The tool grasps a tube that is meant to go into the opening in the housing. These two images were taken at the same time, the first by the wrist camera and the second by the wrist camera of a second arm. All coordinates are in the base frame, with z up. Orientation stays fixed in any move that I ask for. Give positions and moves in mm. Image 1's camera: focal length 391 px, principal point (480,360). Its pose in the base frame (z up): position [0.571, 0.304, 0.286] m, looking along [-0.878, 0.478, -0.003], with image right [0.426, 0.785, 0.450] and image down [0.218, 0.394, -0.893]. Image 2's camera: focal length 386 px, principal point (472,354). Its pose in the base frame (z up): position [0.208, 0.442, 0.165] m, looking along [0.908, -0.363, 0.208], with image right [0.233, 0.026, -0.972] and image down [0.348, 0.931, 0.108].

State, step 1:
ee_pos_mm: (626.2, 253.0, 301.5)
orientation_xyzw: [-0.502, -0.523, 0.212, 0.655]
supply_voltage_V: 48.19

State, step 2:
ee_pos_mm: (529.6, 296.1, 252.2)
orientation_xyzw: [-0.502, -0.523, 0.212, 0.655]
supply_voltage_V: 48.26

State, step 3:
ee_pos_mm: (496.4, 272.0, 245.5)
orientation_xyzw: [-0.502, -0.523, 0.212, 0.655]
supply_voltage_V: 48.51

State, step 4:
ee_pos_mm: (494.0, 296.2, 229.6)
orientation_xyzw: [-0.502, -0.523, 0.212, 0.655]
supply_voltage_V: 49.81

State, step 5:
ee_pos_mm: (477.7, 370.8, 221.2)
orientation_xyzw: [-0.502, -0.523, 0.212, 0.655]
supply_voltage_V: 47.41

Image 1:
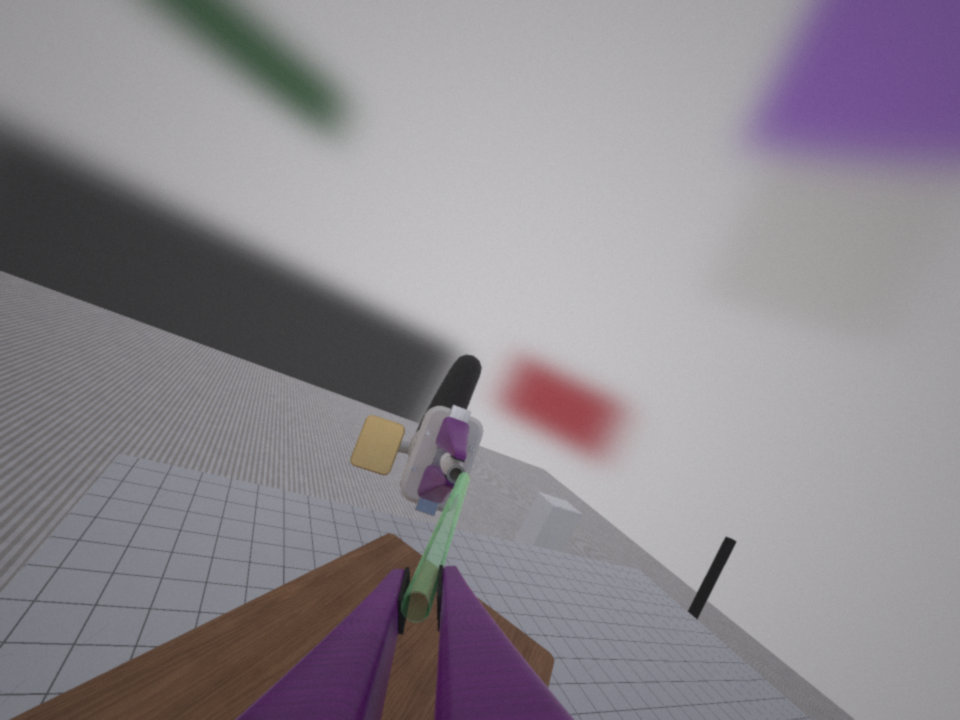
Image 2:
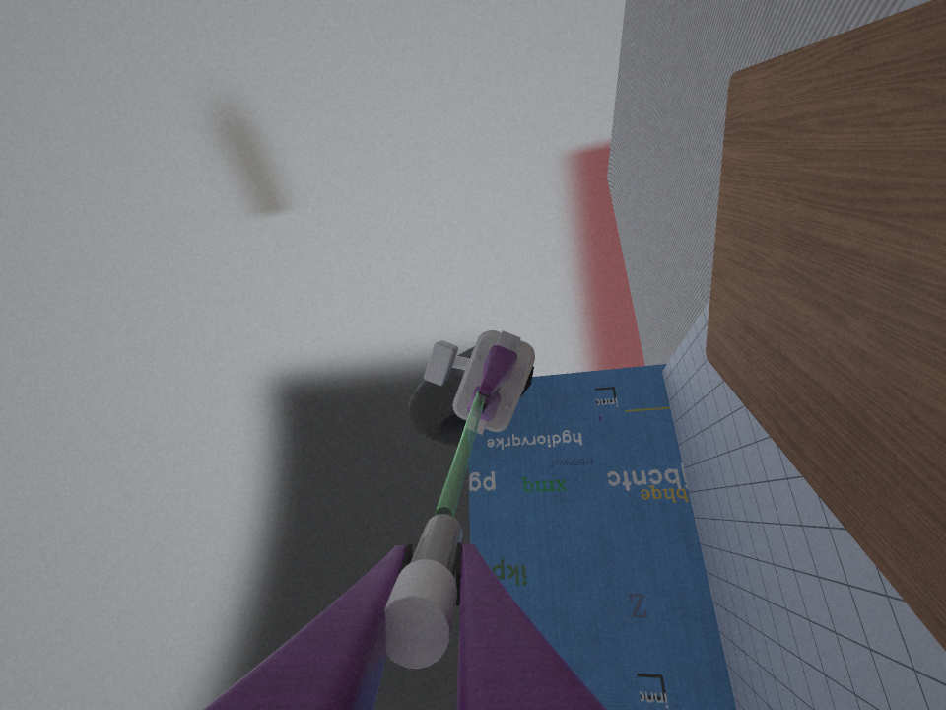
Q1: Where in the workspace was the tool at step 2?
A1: (529.6, 296.1, 252.2)
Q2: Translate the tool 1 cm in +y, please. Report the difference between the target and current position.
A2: (0.0, 10.0, 0.0)
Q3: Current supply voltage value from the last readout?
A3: 47.41 V
